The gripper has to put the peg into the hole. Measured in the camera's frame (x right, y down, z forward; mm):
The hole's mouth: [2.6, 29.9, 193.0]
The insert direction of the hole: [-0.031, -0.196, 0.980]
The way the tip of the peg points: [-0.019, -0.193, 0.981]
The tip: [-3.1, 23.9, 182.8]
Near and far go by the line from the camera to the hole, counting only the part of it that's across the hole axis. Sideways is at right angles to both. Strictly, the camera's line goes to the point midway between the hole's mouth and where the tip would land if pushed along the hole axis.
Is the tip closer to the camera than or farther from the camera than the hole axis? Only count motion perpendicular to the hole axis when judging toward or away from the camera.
Closer
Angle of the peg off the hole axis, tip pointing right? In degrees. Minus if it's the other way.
0.7
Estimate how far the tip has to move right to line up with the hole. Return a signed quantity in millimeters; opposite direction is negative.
5.4
